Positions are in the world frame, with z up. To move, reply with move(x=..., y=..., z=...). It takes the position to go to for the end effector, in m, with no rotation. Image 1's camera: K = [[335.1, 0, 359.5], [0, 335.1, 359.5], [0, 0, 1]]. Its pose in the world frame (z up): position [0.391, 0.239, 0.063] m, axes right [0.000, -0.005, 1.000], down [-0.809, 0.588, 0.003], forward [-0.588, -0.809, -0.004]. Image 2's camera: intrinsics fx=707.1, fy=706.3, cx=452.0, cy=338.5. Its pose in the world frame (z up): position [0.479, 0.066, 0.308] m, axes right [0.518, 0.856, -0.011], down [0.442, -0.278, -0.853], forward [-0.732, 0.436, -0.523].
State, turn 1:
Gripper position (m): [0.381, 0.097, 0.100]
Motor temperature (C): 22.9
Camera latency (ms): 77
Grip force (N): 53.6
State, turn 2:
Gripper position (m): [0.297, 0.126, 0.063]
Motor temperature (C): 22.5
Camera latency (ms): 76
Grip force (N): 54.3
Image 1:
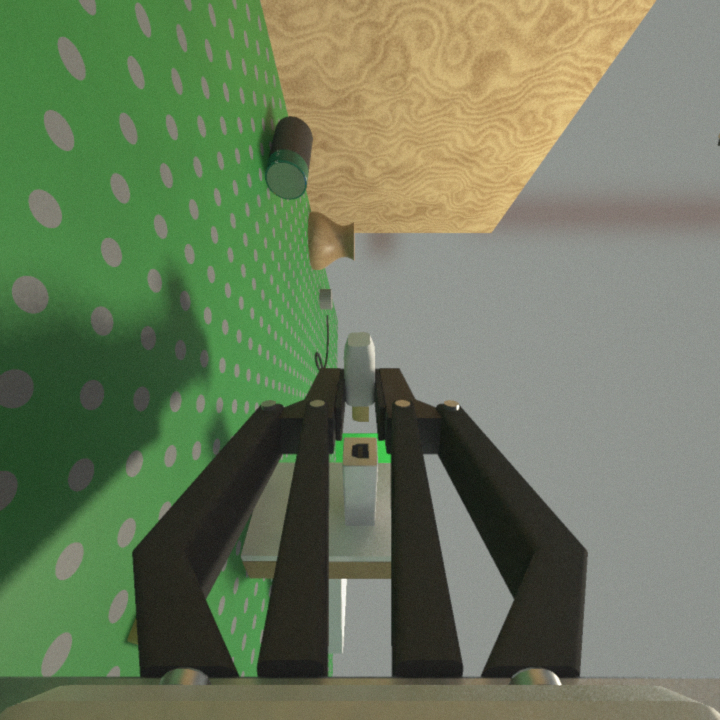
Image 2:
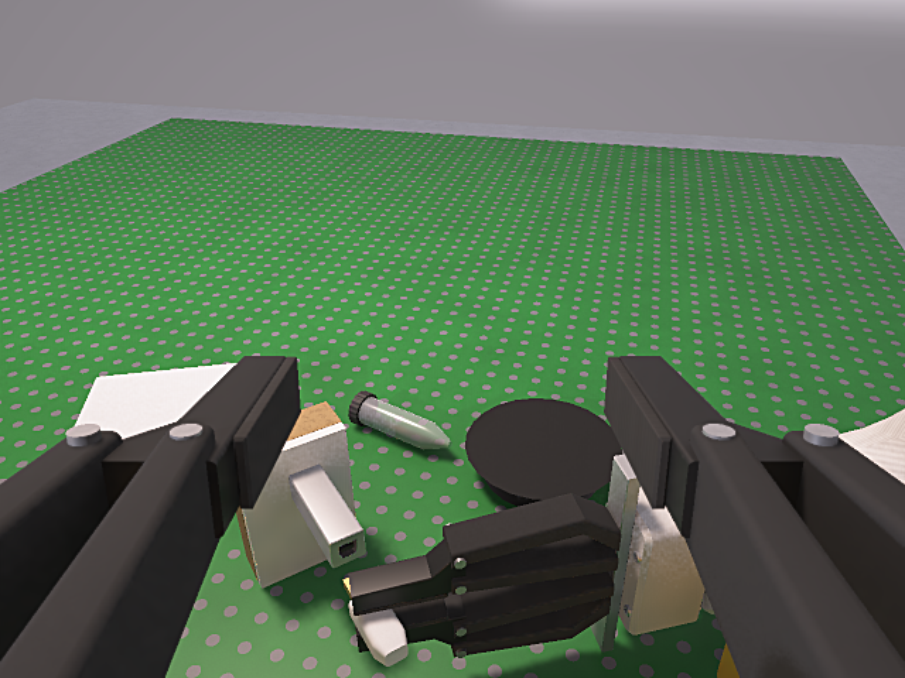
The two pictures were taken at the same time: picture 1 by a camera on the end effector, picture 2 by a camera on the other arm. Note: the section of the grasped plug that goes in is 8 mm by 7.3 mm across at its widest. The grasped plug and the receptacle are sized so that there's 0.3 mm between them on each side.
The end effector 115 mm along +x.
move(x=0.412, y=0.126, z=0.063)
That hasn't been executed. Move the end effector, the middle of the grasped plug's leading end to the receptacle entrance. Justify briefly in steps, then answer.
Now at [0.297, 0.126, 0.063]
Move by [-0.017, 0.006, 0.000]
x: 0.297 - 0.017 = 0.280
y: 0.126 + 0.006 = 0.132
z: 0.063 + 0.000 = 0.063
=> move(x=0.280, y=0.132, z=0.063)
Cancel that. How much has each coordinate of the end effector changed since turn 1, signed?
[-0.084, 0.029, -0.037]
